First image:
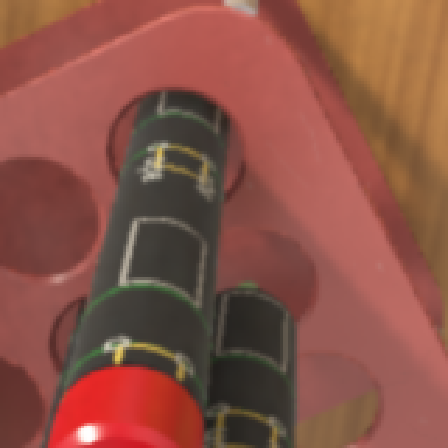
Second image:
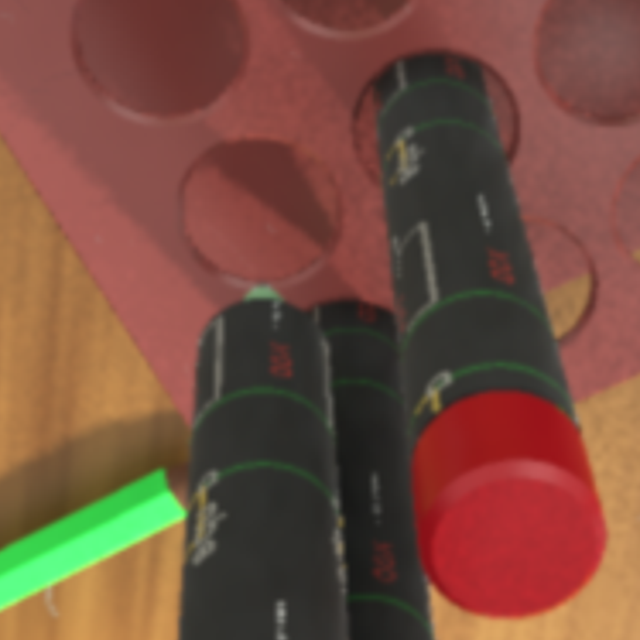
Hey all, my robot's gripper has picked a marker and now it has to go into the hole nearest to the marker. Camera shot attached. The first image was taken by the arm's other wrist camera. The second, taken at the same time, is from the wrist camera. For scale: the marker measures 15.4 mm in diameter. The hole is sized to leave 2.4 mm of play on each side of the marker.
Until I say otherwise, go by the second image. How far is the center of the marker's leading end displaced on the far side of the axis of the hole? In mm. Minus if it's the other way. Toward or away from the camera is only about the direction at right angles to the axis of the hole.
5.4

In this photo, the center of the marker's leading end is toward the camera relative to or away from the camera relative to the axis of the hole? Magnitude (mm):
Away, 5.4 mm

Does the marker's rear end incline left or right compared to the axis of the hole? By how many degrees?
Right, 1.3°

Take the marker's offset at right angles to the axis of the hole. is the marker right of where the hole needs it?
yes
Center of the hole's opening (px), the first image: [252, 286]
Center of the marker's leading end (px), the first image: [248, 284]
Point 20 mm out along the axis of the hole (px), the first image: [250, 341]
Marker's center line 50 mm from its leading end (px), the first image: [234, 442]
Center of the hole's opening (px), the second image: [260, 213]
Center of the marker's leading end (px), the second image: [262, 287]
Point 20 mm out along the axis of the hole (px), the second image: [256, 277]
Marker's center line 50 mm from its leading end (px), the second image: [263, 498]
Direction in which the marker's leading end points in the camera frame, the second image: [-0.13, -0.50, 0.86]
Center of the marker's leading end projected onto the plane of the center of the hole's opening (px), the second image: [264, 252]
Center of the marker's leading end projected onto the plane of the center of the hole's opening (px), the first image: [249, 256]
